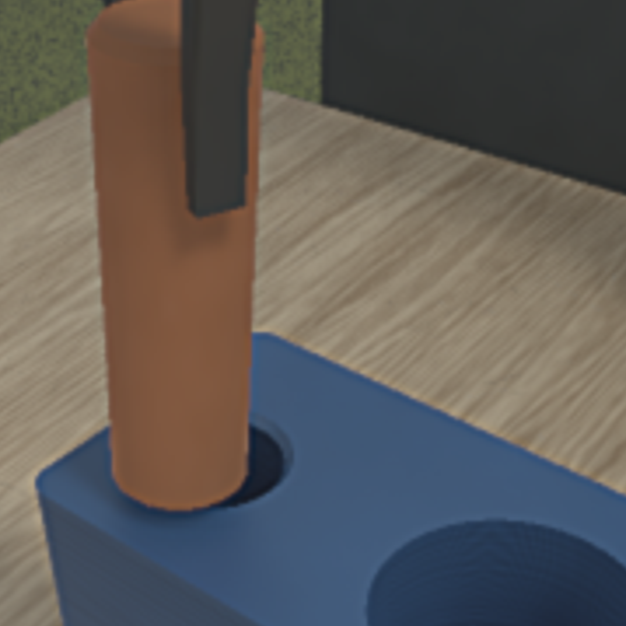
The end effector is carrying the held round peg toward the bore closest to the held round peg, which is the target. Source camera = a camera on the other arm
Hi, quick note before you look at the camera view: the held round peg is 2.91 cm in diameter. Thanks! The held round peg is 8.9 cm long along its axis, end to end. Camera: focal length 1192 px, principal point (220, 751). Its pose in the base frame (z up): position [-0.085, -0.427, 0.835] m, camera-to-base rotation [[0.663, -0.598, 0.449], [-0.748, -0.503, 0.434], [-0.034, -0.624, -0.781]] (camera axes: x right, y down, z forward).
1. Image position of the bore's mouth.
(211, 455)
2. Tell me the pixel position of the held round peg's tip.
(179, 475)
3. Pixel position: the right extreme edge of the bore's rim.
(284, 451)
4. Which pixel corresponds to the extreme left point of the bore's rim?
(137, 460)
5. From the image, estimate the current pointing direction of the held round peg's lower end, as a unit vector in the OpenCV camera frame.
[-0.02, 0.66, 0.75]
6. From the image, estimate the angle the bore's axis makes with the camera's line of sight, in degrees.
53°
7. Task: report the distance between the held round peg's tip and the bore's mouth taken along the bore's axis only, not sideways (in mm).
3 mm
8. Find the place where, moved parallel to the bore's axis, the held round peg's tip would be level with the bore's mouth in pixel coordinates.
(180, 487)
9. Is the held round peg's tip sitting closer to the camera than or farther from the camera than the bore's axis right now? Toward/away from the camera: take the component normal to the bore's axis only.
closer
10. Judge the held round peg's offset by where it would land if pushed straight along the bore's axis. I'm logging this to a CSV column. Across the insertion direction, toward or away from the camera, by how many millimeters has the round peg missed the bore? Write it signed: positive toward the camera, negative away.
11
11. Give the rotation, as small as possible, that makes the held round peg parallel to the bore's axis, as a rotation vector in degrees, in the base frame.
[0, -4, 0]
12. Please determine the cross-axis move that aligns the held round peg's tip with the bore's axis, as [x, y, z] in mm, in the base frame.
[12.6, 2.2, 0.0]
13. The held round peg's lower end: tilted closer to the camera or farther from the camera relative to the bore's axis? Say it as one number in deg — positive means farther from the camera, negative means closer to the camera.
-2
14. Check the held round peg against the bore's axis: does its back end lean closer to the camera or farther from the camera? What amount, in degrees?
farther, 2°
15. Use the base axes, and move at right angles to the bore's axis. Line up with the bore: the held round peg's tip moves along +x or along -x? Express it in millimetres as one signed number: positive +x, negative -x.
13
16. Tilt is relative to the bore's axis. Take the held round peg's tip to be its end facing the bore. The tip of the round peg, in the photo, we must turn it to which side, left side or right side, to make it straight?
right
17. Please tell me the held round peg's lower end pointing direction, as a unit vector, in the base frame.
[-0.07, 0.01, -1.00]
